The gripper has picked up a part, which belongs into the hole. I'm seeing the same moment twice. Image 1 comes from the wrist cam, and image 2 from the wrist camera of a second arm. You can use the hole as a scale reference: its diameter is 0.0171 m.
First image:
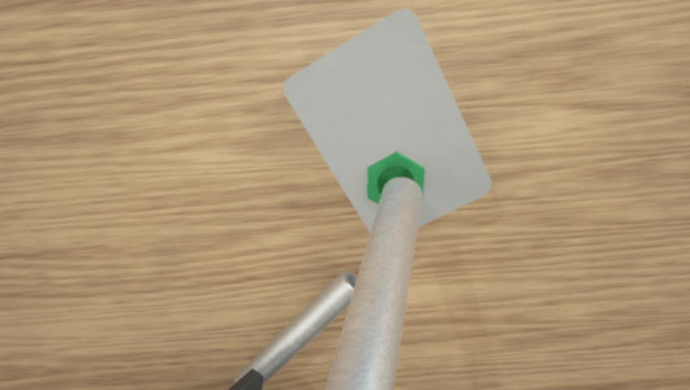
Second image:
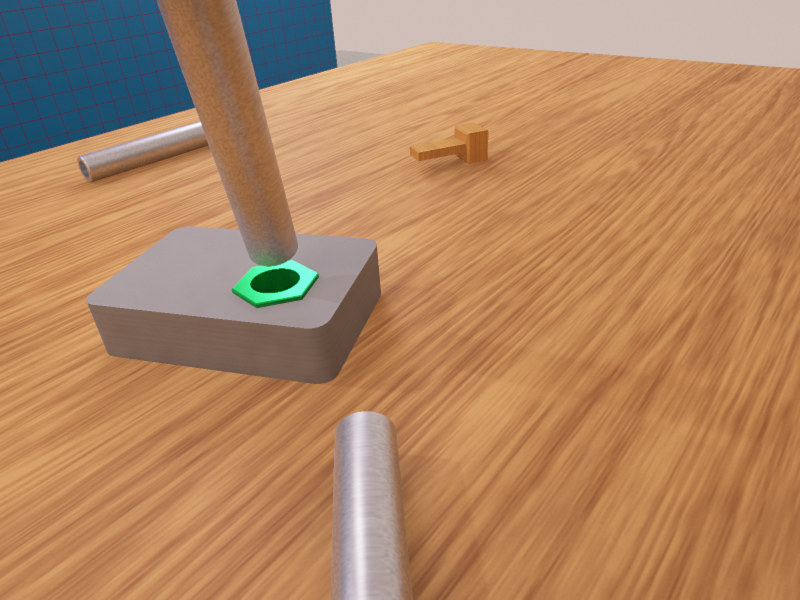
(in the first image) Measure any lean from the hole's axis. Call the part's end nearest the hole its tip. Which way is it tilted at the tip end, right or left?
right

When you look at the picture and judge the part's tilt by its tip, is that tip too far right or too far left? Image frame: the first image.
The tip is too far right.

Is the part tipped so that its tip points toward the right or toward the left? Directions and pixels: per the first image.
Its tip points toward the right.

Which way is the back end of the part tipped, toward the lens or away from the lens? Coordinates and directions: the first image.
Away from the lens

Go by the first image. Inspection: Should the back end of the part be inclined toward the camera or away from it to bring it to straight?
The back end should be inclined 10° toward the camera.

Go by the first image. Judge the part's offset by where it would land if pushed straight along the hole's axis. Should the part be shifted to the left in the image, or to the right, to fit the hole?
It should be shifted to the left.
